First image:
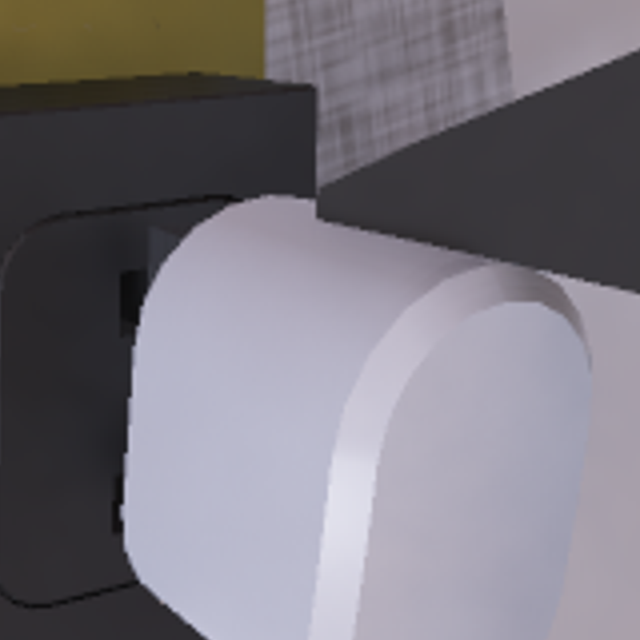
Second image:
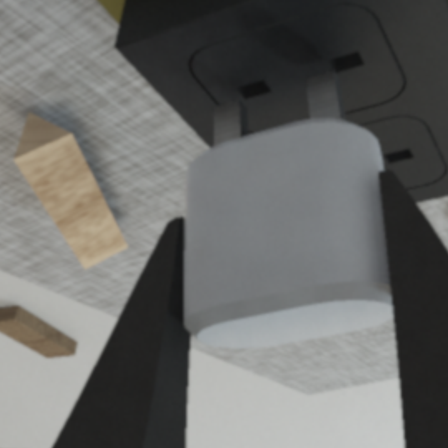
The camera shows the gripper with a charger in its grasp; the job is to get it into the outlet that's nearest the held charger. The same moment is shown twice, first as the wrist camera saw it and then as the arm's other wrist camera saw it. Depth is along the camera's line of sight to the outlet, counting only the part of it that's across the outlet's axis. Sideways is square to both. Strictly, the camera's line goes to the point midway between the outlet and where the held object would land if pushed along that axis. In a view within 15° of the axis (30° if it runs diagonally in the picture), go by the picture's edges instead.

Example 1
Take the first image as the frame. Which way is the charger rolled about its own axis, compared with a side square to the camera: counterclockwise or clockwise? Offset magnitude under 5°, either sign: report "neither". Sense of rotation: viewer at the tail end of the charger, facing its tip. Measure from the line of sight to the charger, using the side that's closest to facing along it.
Counterclockwise
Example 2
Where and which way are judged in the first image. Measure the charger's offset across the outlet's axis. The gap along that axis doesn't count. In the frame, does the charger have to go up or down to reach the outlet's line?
It has to go down in the frame.
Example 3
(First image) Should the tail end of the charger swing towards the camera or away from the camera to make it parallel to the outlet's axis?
Away
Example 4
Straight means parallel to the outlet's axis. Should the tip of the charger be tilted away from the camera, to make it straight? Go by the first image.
No
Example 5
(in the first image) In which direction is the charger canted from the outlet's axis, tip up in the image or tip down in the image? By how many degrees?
Up, 5°
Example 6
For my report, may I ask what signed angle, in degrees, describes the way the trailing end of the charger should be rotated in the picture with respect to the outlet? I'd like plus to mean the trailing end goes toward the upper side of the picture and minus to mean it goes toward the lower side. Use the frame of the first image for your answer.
+5°
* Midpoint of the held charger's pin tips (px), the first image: [158, 359]
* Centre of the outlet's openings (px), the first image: [135, 404]
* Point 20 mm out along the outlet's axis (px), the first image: [257, 458]
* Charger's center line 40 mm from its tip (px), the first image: [400, 494]
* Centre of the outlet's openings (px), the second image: [299, 76]
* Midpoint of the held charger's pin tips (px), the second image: [275, 91]
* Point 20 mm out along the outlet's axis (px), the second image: [301, 152]
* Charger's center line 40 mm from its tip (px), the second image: [290, 272]
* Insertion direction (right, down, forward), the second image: [0.00, -0.76, 0.65]
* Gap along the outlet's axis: 2.9 mm
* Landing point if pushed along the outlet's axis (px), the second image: [275, 81]
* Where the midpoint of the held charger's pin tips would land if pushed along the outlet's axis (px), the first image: [141, 353]
